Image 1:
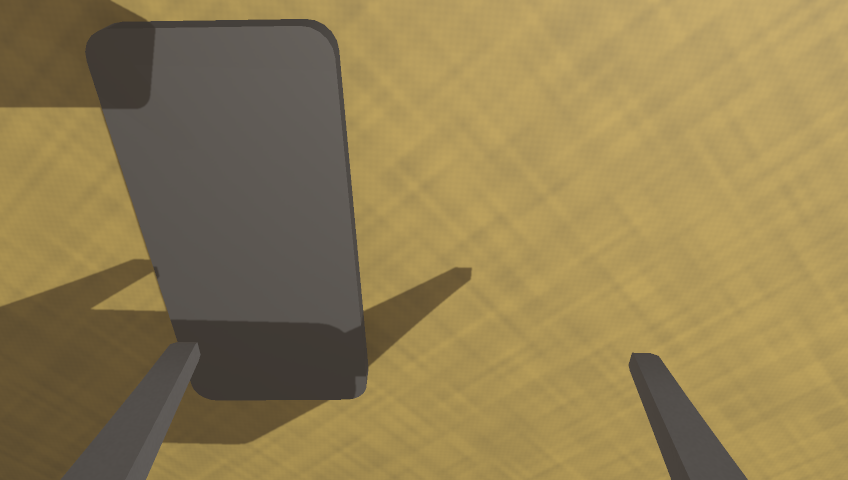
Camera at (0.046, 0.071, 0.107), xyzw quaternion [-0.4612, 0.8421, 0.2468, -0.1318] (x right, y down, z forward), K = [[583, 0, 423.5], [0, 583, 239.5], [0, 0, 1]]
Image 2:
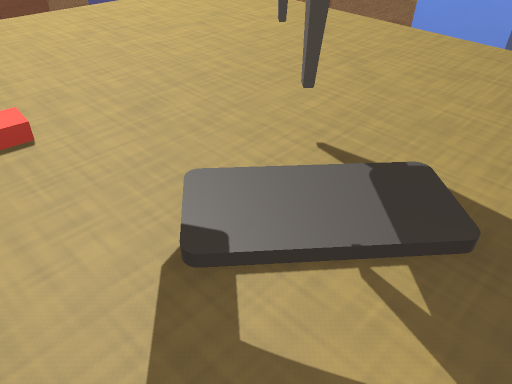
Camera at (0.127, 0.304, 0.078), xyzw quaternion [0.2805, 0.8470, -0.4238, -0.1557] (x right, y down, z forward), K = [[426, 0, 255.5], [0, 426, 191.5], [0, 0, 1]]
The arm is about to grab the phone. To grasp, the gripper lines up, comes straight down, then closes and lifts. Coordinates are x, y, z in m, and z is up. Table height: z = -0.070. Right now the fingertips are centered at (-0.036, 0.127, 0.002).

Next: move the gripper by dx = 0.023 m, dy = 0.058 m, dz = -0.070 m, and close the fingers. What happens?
It's held firmly, and lifts cleanly.

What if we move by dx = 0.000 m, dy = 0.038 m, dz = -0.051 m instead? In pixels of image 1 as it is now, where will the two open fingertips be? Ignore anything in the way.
(166, 288) and (479, 295)

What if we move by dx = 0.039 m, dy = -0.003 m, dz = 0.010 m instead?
(51, 251) and (582, 265)

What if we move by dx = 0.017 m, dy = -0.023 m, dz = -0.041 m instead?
(264, 176) and (642, 186)

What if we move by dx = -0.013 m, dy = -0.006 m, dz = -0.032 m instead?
(278, 293) and (632, 301)

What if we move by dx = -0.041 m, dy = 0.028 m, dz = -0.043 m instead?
(264, 368) and (563, 375)

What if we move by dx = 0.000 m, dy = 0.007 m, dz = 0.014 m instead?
(153, 405) and (617, 416)

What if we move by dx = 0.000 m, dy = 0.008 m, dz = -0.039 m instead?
(222, 268) and (567, 277)
